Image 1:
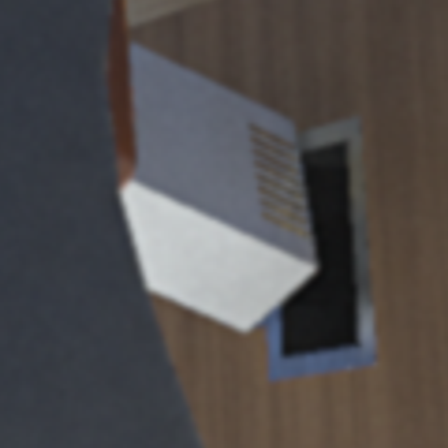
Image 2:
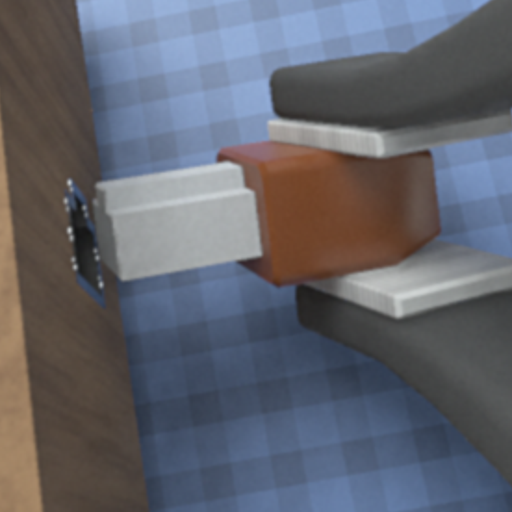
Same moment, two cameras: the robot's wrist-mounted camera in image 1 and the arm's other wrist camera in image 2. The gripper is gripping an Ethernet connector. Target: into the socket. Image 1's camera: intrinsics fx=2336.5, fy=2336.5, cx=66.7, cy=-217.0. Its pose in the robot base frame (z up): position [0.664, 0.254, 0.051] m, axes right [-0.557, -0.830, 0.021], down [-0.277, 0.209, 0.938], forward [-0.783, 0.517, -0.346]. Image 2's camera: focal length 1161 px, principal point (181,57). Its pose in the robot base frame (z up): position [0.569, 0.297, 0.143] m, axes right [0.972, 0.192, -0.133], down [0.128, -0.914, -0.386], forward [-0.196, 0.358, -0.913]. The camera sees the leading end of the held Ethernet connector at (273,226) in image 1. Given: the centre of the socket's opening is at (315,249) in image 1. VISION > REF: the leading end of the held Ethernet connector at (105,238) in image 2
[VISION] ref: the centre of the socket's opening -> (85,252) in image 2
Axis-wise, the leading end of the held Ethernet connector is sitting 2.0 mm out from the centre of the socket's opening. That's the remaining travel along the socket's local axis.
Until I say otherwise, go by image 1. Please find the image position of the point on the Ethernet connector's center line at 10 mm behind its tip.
(139,162)
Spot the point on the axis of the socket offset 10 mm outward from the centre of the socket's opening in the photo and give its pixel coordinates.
(184,236)
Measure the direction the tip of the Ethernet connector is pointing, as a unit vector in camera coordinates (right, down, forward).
[0.82, 0.44, 0.37]
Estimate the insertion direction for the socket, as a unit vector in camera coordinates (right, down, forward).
[0.81, 0.19, 0.55]
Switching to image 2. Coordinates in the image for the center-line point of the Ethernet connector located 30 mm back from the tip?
(372,192)
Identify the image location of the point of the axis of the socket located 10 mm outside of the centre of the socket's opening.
(181,233)
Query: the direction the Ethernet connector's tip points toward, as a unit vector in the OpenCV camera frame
[-0.96, 0.13, -0.24]
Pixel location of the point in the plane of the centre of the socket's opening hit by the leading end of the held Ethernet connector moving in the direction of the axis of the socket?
(87,242)
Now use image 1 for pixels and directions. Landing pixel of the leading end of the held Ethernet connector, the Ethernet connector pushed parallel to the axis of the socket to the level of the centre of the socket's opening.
(298,228)
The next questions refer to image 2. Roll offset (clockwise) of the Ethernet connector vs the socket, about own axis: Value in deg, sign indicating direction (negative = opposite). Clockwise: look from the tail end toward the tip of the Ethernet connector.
-27
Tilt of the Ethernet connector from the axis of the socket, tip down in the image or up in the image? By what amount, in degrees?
up, 1°
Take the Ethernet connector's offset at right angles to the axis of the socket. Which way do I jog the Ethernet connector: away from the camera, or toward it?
toward
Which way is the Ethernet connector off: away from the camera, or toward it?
away
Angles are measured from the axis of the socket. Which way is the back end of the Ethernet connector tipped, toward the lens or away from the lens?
Away from the lens
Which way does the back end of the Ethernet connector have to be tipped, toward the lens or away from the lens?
Toward the lens
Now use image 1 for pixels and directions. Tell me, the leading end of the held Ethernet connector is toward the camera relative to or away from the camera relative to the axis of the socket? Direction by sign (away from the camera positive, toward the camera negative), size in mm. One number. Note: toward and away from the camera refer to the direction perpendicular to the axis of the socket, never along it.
2
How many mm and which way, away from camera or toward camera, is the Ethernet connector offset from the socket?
2 mm away from the camera.
